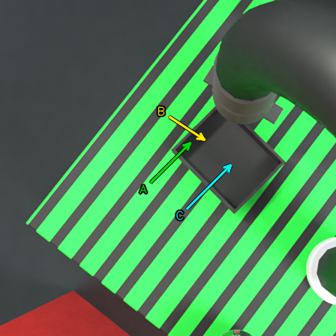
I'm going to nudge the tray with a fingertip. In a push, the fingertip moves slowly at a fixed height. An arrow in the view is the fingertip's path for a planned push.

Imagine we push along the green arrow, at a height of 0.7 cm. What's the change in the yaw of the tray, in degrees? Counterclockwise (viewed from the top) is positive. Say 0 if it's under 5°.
-22
